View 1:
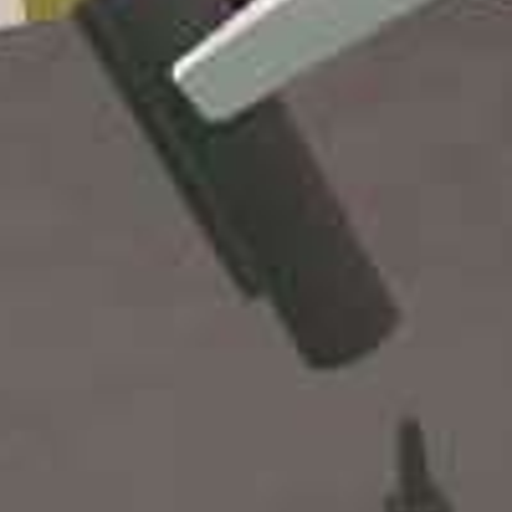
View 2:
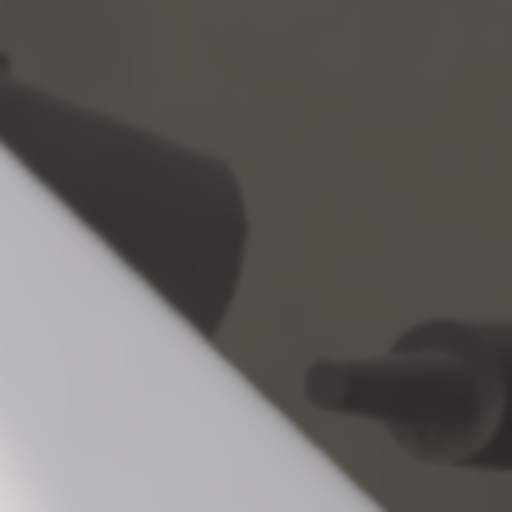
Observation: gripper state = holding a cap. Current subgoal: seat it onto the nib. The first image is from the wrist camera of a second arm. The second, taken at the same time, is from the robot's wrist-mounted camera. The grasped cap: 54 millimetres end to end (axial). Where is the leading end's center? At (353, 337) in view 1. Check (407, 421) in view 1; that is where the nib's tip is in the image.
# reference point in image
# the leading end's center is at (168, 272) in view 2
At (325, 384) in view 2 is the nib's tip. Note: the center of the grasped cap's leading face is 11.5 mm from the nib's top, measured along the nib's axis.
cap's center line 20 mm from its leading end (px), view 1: (278, 207)
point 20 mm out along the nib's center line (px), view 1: (391, 274)
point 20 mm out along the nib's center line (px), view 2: (91, 368)
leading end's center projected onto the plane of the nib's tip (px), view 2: (298, 285)
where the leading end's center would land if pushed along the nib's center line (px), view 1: (363, 421)
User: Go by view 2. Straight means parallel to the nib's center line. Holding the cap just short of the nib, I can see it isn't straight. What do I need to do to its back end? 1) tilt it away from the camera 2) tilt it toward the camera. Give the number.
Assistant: 2
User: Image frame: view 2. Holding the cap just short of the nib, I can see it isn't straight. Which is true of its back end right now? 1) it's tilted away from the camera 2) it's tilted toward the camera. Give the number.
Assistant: 1
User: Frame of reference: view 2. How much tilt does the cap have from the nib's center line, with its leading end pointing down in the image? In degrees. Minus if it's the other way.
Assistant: 13
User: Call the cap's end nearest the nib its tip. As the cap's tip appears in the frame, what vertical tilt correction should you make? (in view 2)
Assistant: Tip tilted up
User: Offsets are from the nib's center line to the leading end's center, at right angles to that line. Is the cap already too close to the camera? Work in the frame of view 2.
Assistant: No
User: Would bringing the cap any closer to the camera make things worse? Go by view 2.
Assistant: No
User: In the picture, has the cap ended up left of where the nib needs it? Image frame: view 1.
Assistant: Yes
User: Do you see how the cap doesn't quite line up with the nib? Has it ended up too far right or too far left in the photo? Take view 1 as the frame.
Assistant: It's ended up too far left.
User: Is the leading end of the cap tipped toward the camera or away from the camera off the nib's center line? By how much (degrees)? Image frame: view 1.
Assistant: away, 5 deg
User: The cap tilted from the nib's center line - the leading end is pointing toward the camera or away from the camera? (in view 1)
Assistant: away
